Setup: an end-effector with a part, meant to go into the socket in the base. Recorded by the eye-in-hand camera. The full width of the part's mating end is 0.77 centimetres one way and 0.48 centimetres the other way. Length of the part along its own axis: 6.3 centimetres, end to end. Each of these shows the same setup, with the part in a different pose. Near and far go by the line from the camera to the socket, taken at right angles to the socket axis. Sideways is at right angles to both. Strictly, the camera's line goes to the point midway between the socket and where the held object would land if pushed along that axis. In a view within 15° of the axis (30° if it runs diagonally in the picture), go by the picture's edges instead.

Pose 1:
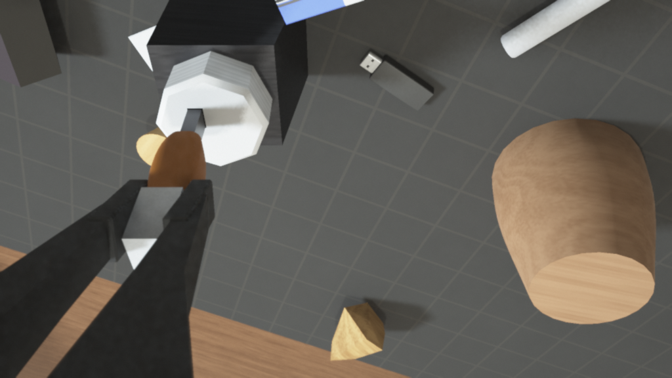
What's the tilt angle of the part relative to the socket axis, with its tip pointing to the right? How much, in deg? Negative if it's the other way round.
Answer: 0
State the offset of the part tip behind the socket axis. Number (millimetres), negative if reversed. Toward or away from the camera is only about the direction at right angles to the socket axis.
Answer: 0.0
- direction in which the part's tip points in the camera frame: [0.00, -0.68, 0.73]

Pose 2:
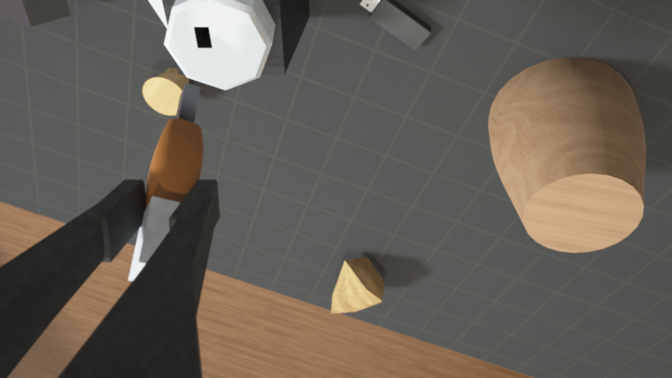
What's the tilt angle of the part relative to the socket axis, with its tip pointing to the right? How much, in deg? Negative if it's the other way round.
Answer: -7
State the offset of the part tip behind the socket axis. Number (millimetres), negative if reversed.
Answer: 3.4
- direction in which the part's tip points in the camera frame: [0.03, -0.88, 0.47]

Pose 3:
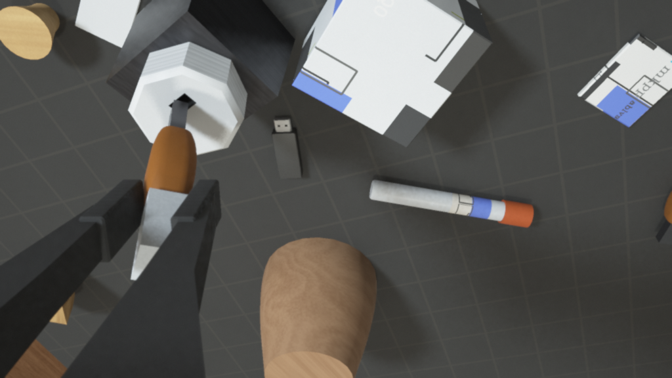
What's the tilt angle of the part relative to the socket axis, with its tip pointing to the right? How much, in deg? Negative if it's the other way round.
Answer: -5
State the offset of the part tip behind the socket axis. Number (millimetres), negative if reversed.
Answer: 1.2
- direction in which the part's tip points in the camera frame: [-0.10, -0.75, 0.65]

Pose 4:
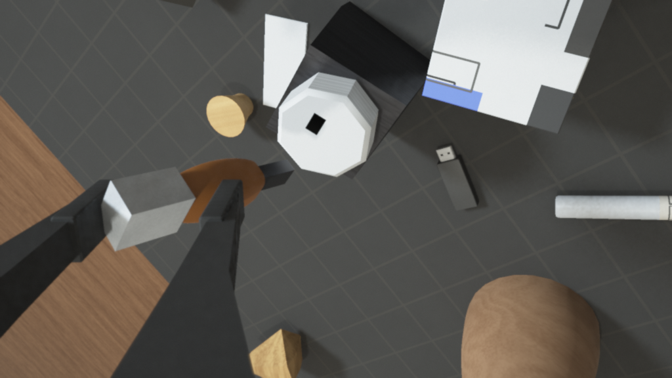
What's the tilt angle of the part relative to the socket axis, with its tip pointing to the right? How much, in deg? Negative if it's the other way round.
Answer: 32
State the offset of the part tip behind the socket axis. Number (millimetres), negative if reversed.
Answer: 3.7
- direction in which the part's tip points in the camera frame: [0.66, -0.21, 0.72]

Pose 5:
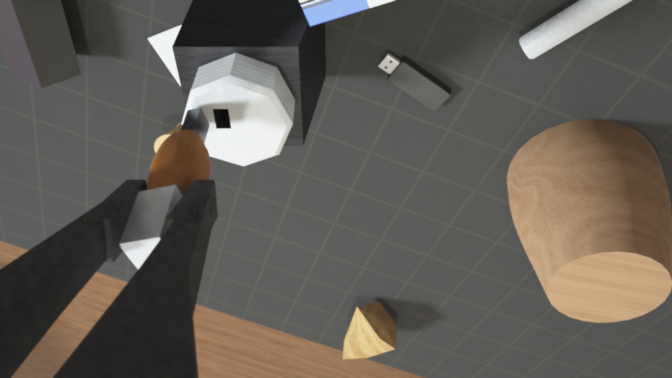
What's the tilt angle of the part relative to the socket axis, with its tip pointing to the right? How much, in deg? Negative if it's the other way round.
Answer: 0
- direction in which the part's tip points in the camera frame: [0.01, -0.69, 0.72]

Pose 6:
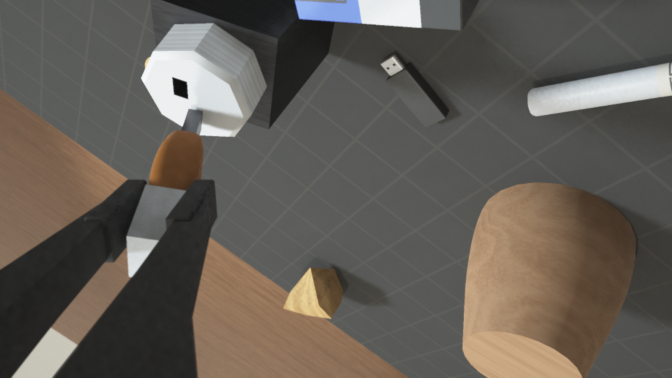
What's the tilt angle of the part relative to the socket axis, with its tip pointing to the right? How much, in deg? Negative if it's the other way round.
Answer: -8
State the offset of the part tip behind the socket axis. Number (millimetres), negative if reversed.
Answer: 7.4
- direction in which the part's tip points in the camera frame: [0.00, -0.68, 0.73]

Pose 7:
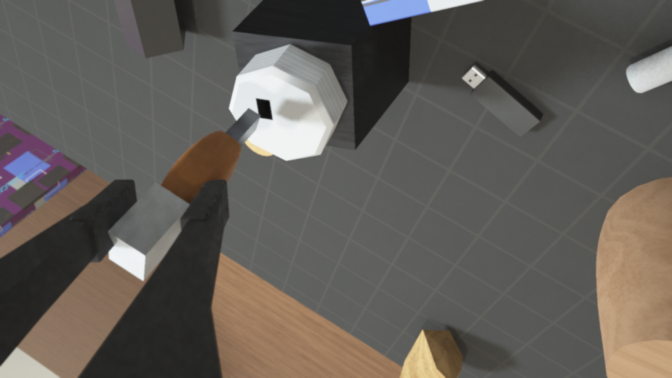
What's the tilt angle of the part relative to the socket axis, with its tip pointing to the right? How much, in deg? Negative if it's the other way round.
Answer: 4
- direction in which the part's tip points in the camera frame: [0.45, -0.67, 0.60]

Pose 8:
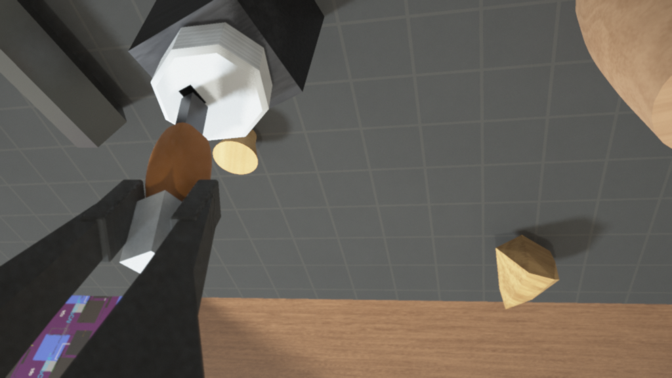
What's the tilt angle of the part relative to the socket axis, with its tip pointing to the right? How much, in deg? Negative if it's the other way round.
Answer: -4
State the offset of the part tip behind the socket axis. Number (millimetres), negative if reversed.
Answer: 0.9
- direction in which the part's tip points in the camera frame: [0.00, -0.81, 0.59]
